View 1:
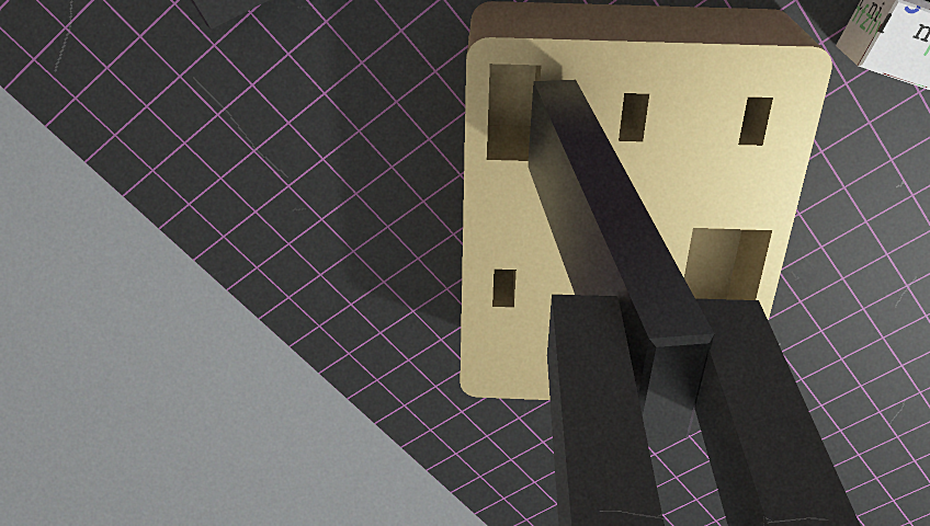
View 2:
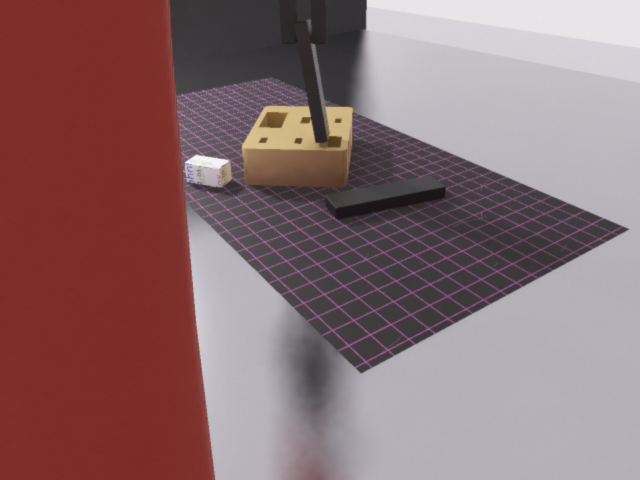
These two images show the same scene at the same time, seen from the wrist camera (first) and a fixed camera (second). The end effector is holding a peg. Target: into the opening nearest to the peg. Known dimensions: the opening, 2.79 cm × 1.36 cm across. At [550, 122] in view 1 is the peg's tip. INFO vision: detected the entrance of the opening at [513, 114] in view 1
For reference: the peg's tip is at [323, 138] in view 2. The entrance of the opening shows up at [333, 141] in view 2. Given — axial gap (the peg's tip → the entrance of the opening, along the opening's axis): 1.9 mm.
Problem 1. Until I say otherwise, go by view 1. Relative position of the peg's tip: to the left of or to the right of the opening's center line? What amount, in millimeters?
right, 10.0 mm
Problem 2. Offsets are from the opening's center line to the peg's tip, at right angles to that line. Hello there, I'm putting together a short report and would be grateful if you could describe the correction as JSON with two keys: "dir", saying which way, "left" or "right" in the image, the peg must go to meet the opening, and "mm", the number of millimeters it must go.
{"dir": "left", "mm": 10.0}
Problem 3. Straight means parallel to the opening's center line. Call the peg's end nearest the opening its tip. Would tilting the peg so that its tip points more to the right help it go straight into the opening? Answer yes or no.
yes
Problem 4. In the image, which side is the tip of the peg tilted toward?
Left
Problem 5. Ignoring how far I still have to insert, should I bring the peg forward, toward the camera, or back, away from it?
I should bring it forward.
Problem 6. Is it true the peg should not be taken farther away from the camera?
Yes
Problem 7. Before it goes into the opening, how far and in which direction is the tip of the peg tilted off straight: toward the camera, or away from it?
6° toward the camera
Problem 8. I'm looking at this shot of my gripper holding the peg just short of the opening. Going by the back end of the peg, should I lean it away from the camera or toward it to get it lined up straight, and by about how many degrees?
Toward the camera, 6°
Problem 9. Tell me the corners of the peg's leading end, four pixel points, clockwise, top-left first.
[536, 83], [570, 81], [563, 159], [531, 160]
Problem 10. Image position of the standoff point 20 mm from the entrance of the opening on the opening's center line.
[513, 143]
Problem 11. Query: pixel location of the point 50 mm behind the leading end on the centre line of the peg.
[595, 224]
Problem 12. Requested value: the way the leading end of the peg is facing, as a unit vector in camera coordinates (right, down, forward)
[-0.12, -0.59, 0.80]
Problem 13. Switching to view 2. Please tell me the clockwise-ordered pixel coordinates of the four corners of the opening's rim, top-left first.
[327, 136], [342, 136], [340, 147], [325, 147]
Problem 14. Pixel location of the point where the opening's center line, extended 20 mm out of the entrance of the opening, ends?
[333, 120]
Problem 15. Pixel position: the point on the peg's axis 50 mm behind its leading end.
[313, 84]
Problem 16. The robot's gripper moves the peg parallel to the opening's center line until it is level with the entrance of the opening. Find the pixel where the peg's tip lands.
[323, 140]
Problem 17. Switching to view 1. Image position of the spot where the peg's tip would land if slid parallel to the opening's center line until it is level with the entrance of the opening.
[549, 119]
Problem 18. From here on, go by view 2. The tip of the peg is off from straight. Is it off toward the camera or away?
toward
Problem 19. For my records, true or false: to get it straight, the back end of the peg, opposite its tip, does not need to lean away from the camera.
True
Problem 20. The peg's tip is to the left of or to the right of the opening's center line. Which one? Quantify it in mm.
left, 10.1 mm
